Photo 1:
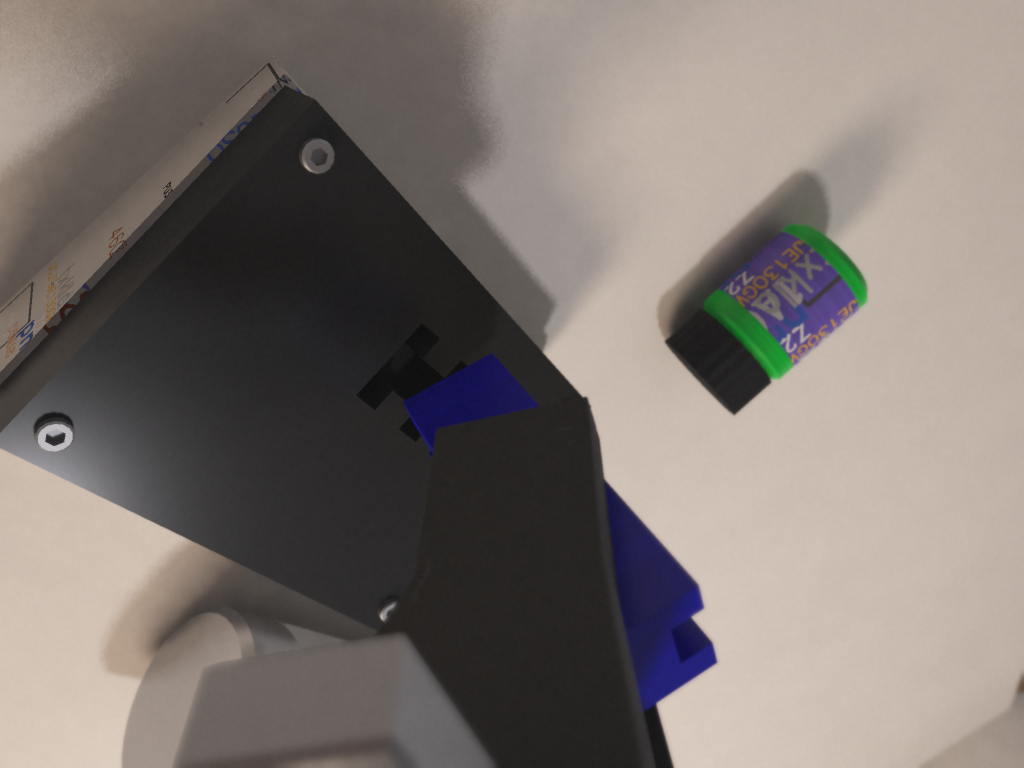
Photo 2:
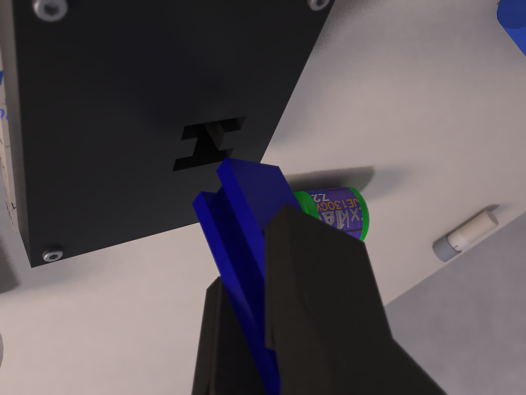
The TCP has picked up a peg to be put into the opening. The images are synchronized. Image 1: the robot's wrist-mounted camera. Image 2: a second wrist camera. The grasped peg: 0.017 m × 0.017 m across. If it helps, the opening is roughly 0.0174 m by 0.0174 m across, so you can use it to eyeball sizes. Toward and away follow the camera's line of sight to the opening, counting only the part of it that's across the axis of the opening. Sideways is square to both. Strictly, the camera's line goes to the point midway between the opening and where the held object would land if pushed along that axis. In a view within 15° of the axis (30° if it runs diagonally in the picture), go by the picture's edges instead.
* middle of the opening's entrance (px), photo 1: (419, 384)
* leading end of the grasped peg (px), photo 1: (464, 413)
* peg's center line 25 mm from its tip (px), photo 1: (528, 499)
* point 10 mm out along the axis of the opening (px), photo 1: (445, 408)
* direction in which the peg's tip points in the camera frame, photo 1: [-0.42, -0.48, 0.77]
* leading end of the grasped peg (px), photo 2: (235, 184)
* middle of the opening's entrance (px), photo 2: (208, 144)
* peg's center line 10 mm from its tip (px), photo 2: (249, 215)
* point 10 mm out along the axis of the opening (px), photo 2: (225, 173)
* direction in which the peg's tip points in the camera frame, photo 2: [-0.38, -0.76, 0.53]
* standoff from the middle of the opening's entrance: 13 mm
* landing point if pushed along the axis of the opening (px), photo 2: (213, 146)
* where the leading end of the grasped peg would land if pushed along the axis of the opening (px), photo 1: (428, 380)
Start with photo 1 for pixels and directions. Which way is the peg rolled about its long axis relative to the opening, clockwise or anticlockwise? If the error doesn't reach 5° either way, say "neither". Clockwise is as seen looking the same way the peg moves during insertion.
clockwise
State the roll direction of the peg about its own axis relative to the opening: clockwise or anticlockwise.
clockwise
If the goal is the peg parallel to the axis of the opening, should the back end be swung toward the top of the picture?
yes
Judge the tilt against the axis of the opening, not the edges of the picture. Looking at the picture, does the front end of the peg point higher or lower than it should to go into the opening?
higher
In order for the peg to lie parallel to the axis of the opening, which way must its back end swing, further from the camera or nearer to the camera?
further
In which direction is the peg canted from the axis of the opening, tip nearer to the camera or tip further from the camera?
further
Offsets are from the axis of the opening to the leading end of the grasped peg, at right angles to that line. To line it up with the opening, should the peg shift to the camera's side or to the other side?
the camera's side
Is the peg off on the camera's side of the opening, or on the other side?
the other side
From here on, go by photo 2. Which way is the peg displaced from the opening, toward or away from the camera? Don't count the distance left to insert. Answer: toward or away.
away
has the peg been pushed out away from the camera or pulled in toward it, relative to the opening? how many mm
pushed out away from the camera, 2 mm
